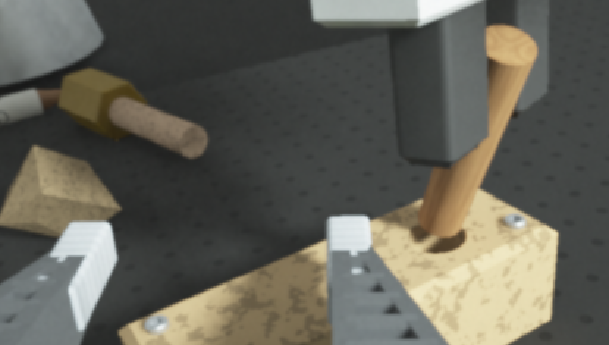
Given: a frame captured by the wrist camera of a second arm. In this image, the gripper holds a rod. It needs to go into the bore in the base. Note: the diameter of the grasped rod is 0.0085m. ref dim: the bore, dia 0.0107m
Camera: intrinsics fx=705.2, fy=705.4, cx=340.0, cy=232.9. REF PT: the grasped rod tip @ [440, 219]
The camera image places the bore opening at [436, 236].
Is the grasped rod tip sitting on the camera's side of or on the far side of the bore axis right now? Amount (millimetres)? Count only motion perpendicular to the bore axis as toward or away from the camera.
3.0 mm to the far side
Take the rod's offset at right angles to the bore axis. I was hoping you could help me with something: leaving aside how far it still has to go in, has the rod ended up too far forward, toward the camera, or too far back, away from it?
back
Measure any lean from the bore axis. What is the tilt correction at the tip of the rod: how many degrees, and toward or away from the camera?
20° toward the camera
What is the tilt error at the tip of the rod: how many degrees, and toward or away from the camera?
20° away from the camera
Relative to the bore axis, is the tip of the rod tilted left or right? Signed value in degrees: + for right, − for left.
-14
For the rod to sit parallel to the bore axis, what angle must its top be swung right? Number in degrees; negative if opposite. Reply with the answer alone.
-14
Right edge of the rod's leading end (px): [462, 221]
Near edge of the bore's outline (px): [436, 252]
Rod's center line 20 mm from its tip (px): [468, 145]
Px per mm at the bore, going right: 5.4
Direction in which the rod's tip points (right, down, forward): [-0.12, 0.59, 0.80]
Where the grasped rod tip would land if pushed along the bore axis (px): [440, 227]
